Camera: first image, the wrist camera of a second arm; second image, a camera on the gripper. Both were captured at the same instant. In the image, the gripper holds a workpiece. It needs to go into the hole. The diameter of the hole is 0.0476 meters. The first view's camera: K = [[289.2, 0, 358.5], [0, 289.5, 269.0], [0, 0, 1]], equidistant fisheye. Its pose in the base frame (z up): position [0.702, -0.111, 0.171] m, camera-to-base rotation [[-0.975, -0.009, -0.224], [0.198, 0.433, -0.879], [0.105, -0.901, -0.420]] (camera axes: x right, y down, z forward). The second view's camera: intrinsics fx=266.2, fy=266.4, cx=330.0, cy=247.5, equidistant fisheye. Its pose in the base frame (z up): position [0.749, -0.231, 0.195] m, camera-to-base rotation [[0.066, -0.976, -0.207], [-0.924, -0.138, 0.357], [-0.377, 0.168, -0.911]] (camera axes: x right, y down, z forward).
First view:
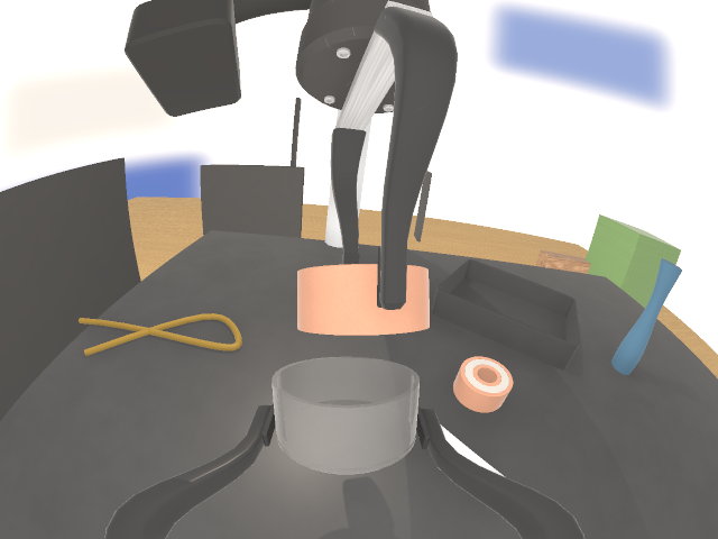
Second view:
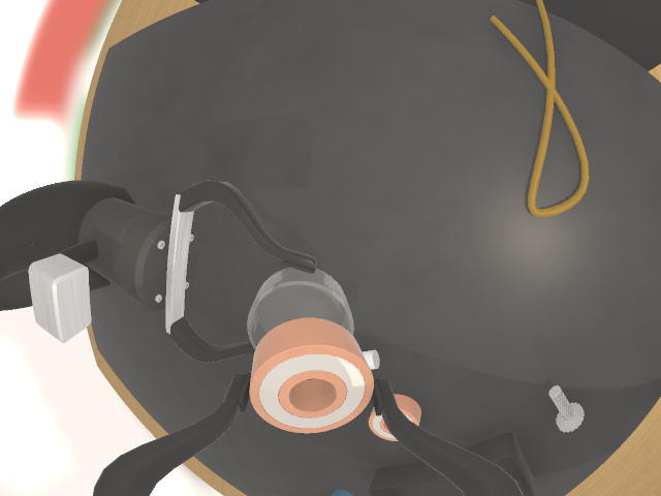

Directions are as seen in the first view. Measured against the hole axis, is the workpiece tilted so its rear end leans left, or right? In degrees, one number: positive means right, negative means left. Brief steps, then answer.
Leading end at x=363, y=327
10 mm back along its center line: x=363, y=299
If it were straight, that would be at x=363, y=299
The difference has a component of 0.5 px left
At about 2.82 px/mm, that's 0.5 / 2.82 = 0.2 mm
Its rear end leans asin(0.2 / 10) = 1° that way, so its leading end points right
Answer: -1
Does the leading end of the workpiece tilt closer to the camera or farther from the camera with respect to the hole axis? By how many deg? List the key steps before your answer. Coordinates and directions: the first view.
If it were straight, the workpiece would be seen about 80° from end-on
It's seen about 85° from end-on
Its rear end leans 85 - 80 = 5° farther from the camera, so its leading end points closer to the camera
Answer: 5 deg closer
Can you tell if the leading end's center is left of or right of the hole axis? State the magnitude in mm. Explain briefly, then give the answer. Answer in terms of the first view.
Leading end at x=363, y=327, hole at x=345, y=376
Gap along the axis ≈ 16.8 mm
Pushed straight in, it lands at x=363, y=371
Its miss has a component of 17.6 px right
Scale that way ≈ 2.8 px/mm
Offset = 17.6 / 2.8 = 6.3 mm
Answer: 6.3 mm right
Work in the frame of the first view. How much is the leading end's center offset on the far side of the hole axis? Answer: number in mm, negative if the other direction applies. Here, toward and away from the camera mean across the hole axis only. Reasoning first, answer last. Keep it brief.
The first view: leading end at x=363, y=327, hole at x=345, y=376
The second view: leading end at x=307, y=365, hole at x=300, y=331
Let g be the gap along the axis, d the offset away from the first view's camera, and s the offset to the right in the first view
s ≈ 6.3 mm
In the first view it looks 17.4 mm out along the axis: 0.94 g + 0.34 d - 0.01 s = 17.4
In the second view it looks 3.7 mm across the axis (right is positive): 0.98 d - 0.2 s = 3.7
Solving: g = 16.7 mm, d = 5.1 mm
Answer: +5.1
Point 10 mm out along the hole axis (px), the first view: x=345, y=349
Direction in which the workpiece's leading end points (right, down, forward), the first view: [0.01, 0.99, -0.11]
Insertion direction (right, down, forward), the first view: [0.00, 1.00, -0.02]
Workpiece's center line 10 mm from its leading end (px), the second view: x=310, y=379
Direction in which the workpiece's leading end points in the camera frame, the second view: [-0.17, -0.22, 0.96]
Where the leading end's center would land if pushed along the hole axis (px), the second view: x=307, y=344
